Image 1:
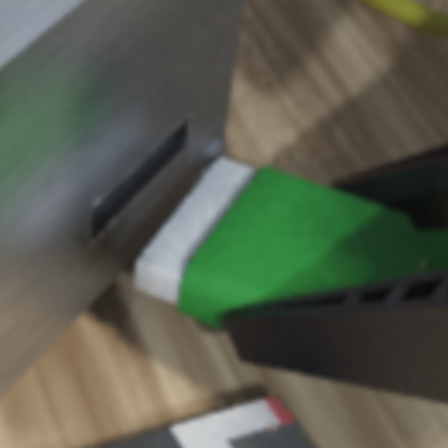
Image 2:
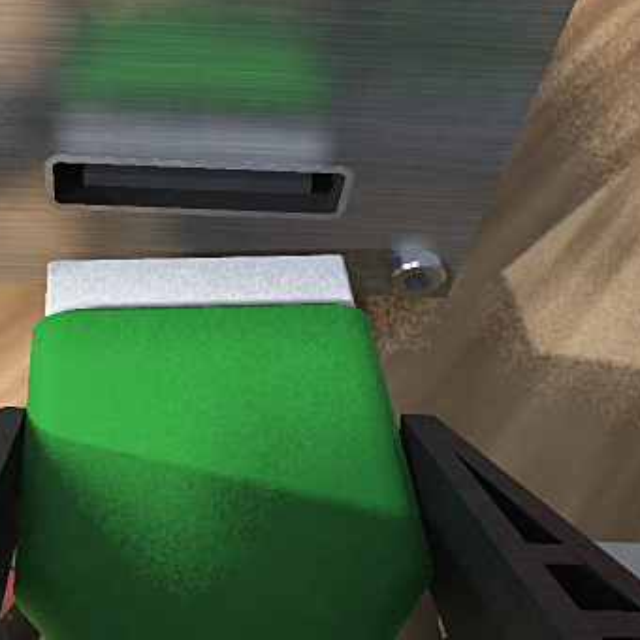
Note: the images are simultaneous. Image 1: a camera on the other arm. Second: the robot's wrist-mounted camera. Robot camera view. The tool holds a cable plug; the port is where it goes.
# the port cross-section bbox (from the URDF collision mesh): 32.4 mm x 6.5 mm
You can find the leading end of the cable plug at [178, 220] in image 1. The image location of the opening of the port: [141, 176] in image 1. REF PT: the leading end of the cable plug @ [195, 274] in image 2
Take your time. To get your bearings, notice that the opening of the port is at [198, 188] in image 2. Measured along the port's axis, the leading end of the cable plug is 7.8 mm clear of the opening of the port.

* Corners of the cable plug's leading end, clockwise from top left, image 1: [220, 155], [216, 183], [133, 289], [135, 260]
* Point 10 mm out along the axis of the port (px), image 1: [193, 197]
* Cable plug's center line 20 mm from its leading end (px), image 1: [285, 260]
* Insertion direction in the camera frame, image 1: [-0.84, -0.43, 0.34]
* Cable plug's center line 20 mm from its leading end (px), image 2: [210, 436]
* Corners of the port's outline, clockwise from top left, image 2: [52, 161], [346, 173], [335, 214], [54, 203]
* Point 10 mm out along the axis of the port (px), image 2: [199, 255]
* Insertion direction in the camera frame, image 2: [0.01, -0.71, 0.70]
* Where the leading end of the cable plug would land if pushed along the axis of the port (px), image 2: [194, 224]
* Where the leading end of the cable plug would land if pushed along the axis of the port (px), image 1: [139, 204]
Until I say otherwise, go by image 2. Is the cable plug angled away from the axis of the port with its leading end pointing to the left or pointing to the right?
Left
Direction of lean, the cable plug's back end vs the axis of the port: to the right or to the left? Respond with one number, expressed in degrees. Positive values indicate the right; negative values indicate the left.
3
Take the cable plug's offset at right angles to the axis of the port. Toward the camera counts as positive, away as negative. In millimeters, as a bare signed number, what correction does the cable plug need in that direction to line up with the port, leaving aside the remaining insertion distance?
5.8
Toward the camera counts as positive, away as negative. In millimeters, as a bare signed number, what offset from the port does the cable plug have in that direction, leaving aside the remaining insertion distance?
-5.8
